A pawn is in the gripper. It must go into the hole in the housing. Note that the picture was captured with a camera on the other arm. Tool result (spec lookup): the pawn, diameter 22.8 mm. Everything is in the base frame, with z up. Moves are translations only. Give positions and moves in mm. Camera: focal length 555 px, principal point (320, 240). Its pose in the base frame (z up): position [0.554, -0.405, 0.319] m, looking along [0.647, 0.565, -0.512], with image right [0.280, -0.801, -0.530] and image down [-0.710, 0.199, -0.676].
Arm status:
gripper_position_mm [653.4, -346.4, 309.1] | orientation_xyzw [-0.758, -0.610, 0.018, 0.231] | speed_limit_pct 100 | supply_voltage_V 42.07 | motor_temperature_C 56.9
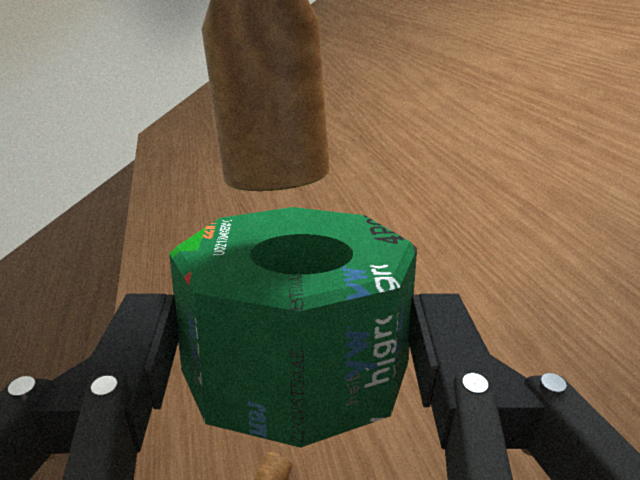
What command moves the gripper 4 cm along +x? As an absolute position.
[693.4, -346.4, 309.1]
